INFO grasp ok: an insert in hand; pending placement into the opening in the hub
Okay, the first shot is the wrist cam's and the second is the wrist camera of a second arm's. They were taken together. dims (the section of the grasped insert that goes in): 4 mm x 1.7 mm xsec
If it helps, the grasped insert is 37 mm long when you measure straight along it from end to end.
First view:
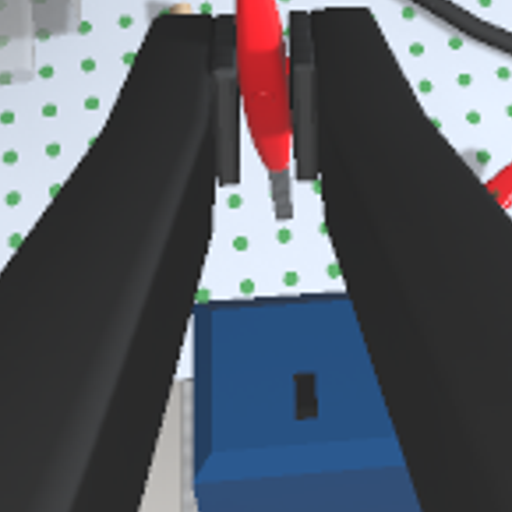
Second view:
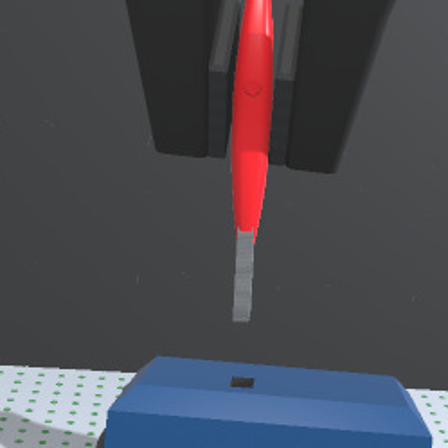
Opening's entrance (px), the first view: (305, 395)
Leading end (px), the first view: (283, 203)
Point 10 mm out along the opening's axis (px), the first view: (302, 349)
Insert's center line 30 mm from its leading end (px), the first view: (256, 23)
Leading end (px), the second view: (241, 319)
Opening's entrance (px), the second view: (242, 382)
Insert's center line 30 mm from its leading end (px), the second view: (256, 39)
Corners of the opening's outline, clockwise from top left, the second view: (231, 376), (254, 378), (252, 388), (229, 386)
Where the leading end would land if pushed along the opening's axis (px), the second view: (239, 346)
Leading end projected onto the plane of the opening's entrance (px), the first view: (284, 217)
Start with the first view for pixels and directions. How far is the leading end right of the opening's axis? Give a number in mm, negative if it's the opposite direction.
-0.8
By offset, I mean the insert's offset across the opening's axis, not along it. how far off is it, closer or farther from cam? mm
farther, 18.4 mm
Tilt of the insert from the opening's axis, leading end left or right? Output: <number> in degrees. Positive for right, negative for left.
+2
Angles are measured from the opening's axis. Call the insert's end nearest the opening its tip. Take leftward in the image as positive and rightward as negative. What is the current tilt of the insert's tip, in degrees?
-2°
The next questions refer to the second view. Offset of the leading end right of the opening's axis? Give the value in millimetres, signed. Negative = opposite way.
-0.6
